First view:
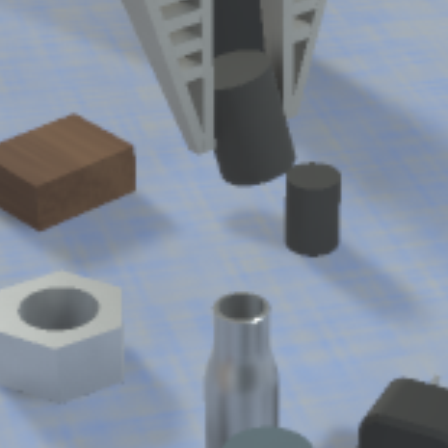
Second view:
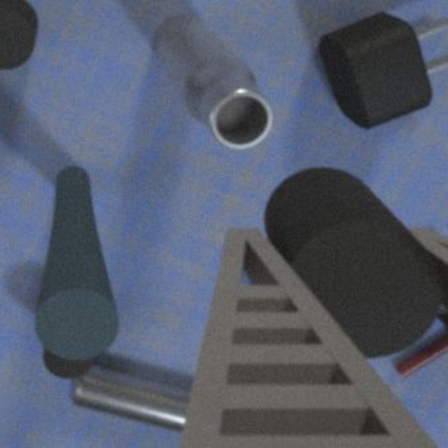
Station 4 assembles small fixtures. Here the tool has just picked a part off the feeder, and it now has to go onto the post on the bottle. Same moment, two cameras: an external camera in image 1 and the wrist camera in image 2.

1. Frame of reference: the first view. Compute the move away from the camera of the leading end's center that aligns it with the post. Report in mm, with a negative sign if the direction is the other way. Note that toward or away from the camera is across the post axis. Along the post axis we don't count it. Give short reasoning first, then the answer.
The first view: leading end at (258, 166), post at (241, 306)
The second view: leading end at (321, 220), post at (242, 120)
Let g be the gap along the axis, d the offset away from the first view's camera, and s the offset to the right in the first view
s ≈ 4.2 mm
In the first view it looks 33.8 mm out along the axis: 0.84 g + 0.54 d = 33.8
In the second view it looks 0.4 mm across the axis (right is positive): 0.98 d + 0.19 s = 0.4
Solving: g = 40.5 mm, d = -0.4 mm
Answer: 0.4

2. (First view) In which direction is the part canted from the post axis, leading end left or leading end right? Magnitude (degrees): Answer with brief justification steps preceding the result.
Leading end at (258, 166)
20 mm back along its center line: (238, 93)
If it were straight, that would be at (258, 91)
The difference has a component of 20.7 px left
At about 4.26 px/mm, that's 20.7 / 4.26 = 4.9 mm
Its rear end leans asin(4.9 / 20) = 14° that way, so its leading end points right
Answer: Right, 14°
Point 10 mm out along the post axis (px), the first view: (241, 273)
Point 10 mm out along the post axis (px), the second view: (254, 137)
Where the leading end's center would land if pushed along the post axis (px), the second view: (253, 132)
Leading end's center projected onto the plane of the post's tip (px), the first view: (258, 307)
